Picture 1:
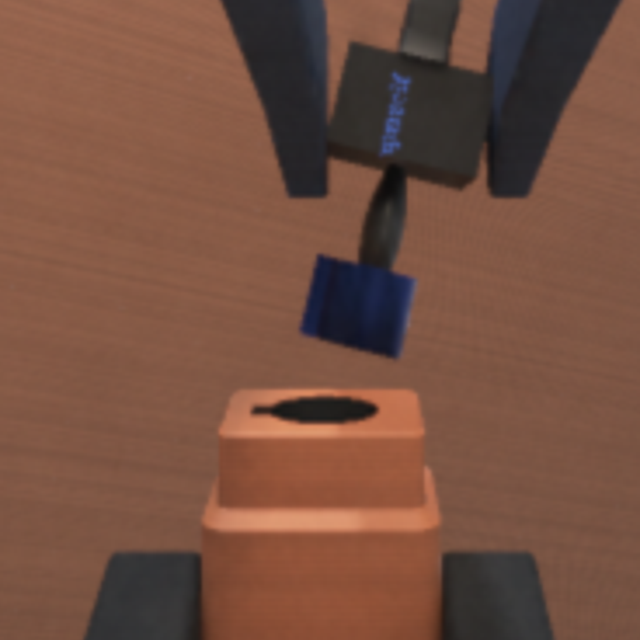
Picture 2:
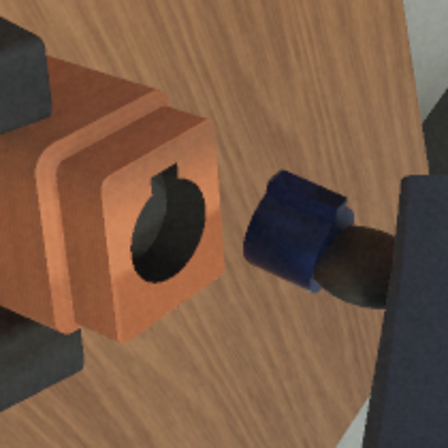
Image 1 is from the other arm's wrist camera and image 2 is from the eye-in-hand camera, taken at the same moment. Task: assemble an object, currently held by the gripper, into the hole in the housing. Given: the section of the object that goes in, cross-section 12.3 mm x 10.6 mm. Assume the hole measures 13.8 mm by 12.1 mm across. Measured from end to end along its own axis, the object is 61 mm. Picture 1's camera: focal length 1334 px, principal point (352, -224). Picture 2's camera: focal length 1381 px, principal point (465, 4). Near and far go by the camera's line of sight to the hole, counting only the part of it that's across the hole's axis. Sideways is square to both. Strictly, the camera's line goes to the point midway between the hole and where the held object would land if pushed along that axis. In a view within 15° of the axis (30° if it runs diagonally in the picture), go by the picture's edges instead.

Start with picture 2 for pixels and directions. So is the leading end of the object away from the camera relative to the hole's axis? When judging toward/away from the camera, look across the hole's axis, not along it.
yes

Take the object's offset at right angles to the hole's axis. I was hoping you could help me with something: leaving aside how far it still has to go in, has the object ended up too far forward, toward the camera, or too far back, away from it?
back

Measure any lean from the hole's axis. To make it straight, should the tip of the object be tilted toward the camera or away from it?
The tip should be tilted 16.4° away from the camera.

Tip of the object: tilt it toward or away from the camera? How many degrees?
Away, 16.4°

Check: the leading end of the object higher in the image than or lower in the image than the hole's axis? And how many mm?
higher, 4.8 mm

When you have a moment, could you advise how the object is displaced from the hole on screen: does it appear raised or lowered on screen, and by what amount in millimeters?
Raised, 4.8 mm
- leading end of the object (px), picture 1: (356, 348)
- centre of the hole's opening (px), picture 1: (323, 409)
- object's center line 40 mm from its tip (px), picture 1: (429, 17)
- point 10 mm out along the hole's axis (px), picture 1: (323, 310)
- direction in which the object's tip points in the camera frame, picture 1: [-0.23, 0.90, -0.36]
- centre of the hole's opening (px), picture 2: (169, 230)
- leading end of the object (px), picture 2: (265, 220)
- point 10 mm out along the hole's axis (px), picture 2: (238, 256)
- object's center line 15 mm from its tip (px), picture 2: (377, 271)
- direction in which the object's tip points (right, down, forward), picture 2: [-0.90, -0.35, 0.24]
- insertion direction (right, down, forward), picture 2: [-0.85, -0.20, 0.49]
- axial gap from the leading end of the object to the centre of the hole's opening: 3.7 mm
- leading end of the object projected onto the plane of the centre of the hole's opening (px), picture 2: (241, 212)
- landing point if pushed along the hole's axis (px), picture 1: (356, 382)
